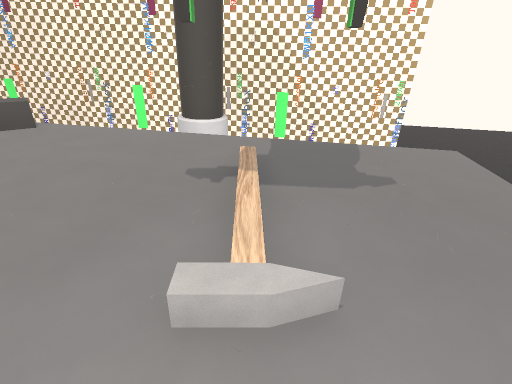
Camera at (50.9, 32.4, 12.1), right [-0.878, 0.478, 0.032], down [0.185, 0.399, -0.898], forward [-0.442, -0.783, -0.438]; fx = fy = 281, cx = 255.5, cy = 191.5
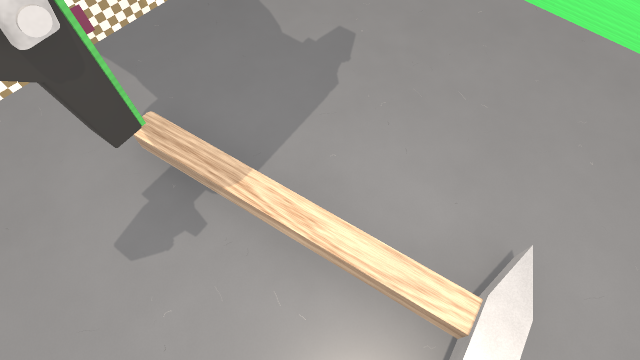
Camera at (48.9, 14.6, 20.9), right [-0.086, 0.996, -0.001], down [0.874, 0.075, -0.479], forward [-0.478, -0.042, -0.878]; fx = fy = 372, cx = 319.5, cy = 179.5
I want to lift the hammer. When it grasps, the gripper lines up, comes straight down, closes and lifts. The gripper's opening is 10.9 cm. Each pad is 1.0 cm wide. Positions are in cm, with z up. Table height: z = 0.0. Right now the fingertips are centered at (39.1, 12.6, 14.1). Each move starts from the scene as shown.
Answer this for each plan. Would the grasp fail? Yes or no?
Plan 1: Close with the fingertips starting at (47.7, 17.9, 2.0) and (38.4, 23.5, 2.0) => Yes
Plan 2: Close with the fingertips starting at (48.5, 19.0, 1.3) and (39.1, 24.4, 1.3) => No
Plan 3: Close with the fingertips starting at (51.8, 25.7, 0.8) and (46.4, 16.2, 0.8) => No
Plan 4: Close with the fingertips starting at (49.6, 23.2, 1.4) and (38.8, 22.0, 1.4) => No
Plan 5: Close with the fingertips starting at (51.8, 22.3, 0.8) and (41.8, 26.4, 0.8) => Yes
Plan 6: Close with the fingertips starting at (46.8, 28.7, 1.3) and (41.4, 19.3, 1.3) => No
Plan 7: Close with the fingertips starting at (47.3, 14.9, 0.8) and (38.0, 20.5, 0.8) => No
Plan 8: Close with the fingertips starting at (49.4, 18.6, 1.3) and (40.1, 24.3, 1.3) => No
